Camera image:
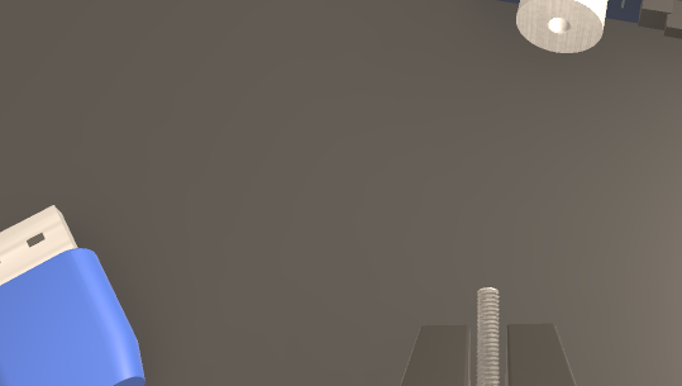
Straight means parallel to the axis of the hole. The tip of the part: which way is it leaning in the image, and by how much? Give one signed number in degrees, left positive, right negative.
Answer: 11°
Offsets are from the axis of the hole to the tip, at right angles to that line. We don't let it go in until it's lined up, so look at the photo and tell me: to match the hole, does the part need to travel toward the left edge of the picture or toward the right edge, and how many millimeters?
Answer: Toward the right edge, 2.5 mm
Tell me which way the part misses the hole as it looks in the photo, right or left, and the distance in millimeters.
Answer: Left, 2.5 millimeters
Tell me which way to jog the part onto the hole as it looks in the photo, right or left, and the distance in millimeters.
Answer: Right, 2.5 millimeters
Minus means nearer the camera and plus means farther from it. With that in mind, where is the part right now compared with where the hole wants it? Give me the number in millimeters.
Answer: +0.7 mm
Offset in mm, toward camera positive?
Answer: -0.7 mm
